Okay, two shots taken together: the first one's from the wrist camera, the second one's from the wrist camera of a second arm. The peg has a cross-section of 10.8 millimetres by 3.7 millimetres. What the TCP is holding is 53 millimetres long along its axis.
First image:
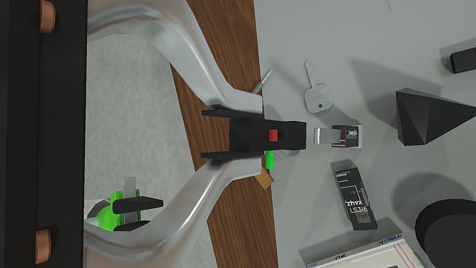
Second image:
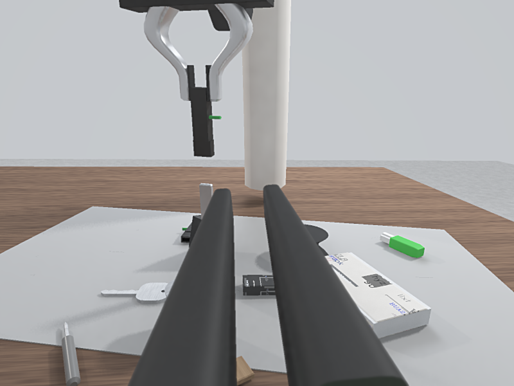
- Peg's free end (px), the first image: (316, 135)
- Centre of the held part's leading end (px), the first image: (299, 135)
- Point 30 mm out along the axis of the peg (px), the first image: (295, 135)
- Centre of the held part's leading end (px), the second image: (204, 155)
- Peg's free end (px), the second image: (205, 183)
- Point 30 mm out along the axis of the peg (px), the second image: (203, 149)
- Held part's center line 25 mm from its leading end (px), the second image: (202, 125)
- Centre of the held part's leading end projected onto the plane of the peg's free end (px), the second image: (205, 183)
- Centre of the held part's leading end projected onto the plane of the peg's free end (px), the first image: (316, 135)
